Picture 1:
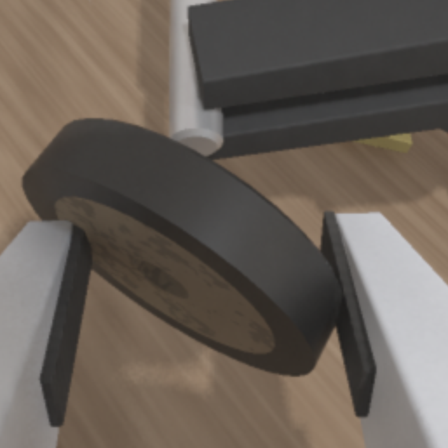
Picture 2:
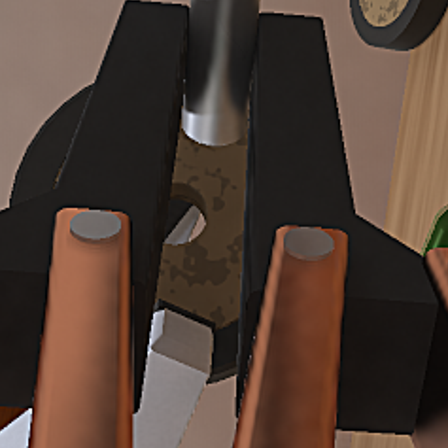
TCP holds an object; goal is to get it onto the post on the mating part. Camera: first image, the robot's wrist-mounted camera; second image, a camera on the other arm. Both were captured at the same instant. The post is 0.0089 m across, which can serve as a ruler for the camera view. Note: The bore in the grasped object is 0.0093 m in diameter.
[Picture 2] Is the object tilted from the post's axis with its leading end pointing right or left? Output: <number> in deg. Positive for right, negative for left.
0
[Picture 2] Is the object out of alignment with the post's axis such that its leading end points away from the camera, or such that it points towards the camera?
towards
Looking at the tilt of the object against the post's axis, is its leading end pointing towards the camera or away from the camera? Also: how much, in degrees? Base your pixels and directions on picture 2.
towards, 33 degrees
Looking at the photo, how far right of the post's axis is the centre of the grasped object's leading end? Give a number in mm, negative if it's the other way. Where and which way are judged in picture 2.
-4.5
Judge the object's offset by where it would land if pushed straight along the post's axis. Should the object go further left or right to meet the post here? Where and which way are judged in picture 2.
right
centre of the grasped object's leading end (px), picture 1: (195, 226)
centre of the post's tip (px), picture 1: (195, 147)
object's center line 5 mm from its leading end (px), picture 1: (177, 254)
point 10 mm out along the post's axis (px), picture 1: (196, 203)
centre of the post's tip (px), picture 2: (214, 130)
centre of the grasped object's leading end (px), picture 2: (175, 212)
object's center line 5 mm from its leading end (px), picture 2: (175, 221)
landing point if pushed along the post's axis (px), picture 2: (180, 126)
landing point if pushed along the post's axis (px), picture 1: (194, 132)
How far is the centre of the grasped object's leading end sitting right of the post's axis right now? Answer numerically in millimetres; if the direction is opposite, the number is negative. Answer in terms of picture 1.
-0.2
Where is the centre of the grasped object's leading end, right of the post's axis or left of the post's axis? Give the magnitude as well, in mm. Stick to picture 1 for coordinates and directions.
left, 0.2 mm
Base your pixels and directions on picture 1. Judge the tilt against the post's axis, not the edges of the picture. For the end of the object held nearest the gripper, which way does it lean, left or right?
left
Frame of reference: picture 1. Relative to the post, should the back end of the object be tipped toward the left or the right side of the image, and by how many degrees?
Toward the right side, 33 degrees
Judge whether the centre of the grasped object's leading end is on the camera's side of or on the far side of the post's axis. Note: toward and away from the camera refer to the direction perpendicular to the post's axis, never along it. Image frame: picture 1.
camera's side
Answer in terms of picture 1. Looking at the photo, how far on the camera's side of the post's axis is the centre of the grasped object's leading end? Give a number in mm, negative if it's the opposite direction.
4.6
